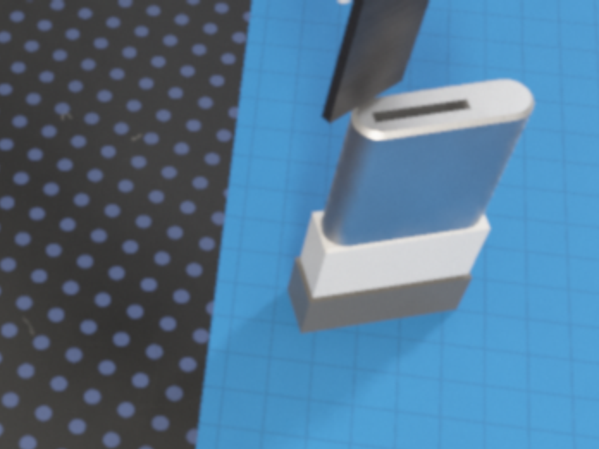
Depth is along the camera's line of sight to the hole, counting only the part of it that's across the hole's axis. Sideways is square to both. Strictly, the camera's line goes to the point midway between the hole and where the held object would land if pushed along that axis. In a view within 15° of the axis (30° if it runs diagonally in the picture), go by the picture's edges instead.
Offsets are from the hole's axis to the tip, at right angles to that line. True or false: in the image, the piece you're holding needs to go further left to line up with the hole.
False

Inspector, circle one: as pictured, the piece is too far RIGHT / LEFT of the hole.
Left

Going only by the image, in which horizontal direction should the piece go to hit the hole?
Rightward

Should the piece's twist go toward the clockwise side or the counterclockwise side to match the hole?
clockwise

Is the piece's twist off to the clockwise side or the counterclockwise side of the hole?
counterclockwise

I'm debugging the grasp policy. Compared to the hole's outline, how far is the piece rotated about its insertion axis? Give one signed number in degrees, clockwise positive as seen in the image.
-26°
